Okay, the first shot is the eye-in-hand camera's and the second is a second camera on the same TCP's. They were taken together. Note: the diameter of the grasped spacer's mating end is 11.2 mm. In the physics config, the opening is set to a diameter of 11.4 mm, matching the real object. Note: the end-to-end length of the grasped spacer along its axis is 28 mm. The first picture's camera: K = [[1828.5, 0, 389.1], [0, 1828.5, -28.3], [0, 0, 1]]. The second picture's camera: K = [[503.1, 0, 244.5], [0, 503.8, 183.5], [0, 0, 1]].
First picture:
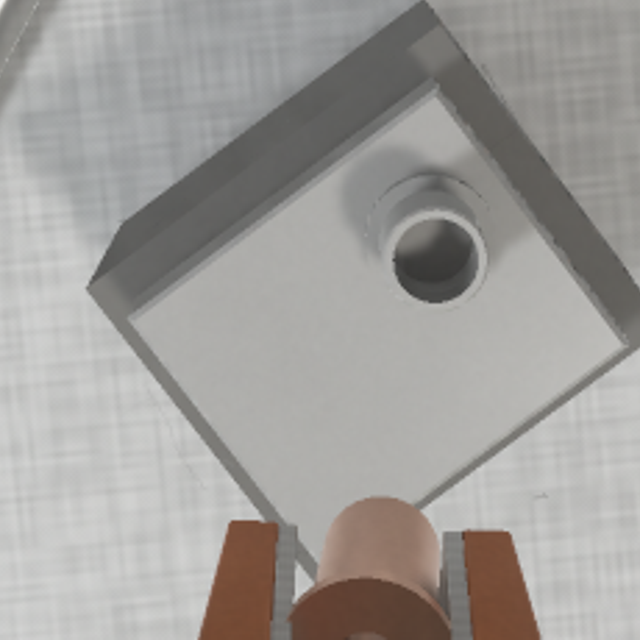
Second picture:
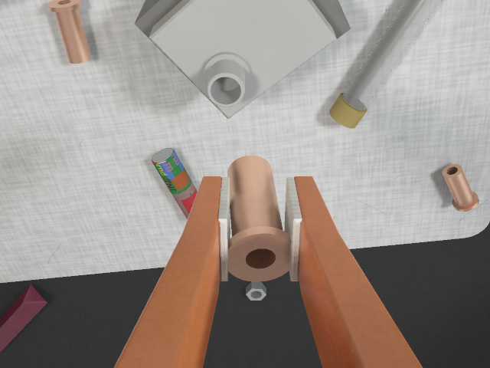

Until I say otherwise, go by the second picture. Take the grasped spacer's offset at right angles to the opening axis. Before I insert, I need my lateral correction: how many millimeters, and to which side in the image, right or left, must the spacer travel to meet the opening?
7.8 mm, left

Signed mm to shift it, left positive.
7.8 mm

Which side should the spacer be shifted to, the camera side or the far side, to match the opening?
The far side, 13.3 mm.

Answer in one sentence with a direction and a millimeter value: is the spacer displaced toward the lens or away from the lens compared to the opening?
It is displaced 13.3 mm toward the lens.

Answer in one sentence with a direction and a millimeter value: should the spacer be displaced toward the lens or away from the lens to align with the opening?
It should be displaced 13.3 mm away from the lens.

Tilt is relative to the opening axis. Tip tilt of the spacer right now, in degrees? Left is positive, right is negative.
+4°

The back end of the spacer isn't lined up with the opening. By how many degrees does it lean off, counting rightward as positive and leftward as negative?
+4°

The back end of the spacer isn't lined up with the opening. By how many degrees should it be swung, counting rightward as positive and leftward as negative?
-4°

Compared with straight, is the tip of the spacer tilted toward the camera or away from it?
The tip is tilted 3° toward the camera.

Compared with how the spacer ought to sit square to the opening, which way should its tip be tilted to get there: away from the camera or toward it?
Away from the camera

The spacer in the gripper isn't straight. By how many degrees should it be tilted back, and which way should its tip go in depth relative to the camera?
3°, tip away from the camera
